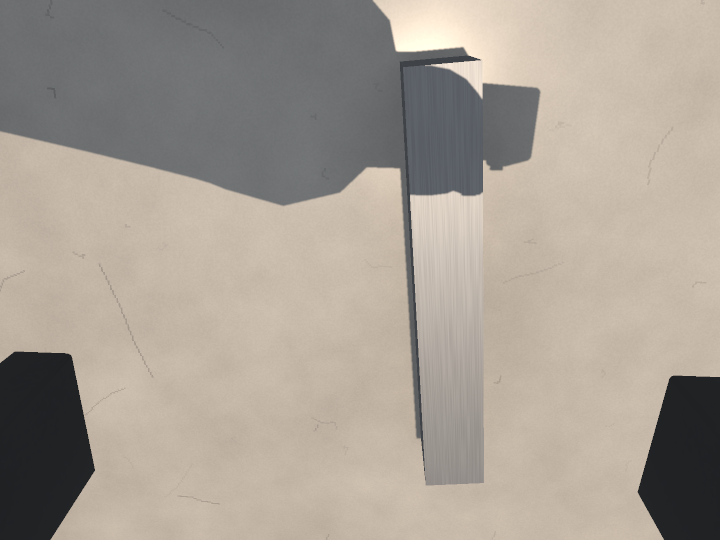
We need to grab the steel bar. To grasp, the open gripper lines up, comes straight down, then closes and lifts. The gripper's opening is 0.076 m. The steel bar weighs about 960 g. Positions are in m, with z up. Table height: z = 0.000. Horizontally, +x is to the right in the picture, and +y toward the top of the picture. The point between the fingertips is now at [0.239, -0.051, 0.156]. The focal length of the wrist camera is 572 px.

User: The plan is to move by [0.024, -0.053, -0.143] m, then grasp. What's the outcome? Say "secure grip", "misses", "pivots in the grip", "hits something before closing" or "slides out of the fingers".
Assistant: secure grip

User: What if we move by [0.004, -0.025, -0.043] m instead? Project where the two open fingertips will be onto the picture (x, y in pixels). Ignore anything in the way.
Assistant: [215, 388] and [562, 401]
